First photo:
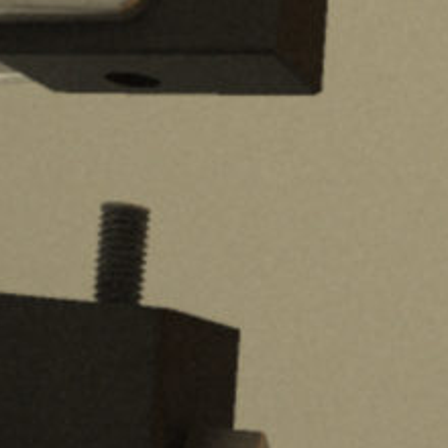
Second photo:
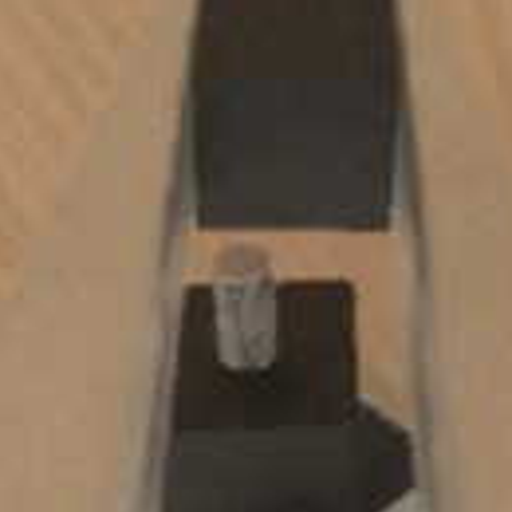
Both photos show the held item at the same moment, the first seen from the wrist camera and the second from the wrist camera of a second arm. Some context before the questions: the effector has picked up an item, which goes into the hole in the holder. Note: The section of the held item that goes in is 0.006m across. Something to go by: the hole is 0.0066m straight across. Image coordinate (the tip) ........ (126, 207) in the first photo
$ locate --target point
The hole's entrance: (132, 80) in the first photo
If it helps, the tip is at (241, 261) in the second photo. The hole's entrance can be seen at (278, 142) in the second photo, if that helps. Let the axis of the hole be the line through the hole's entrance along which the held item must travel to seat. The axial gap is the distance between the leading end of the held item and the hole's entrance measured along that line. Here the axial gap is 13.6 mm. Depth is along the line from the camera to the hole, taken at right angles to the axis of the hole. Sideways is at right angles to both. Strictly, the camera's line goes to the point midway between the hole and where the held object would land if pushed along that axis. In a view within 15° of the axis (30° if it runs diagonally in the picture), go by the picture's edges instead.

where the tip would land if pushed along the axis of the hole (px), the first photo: (137, 88)
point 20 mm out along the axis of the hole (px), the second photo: (276, 304)
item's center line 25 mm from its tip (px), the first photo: (109, 433)
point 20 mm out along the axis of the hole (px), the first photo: (116, 261)

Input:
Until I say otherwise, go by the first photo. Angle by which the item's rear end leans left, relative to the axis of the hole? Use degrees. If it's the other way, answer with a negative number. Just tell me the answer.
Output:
1

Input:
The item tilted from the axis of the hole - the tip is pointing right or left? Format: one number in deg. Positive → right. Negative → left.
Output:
1
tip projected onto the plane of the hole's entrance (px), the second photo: (240, 148)
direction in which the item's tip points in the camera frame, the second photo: [0.00, -0.84, -0.54]

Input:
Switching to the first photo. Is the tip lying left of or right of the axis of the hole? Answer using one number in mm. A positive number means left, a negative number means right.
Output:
-0.6

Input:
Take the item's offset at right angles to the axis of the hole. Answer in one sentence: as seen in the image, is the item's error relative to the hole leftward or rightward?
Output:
Its error is rightward.
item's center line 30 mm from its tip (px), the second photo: (259, 477)

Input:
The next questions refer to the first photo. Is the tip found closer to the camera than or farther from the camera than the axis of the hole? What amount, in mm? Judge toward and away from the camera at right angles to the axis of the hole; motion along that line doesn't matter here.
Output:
farther, 3.6 mm
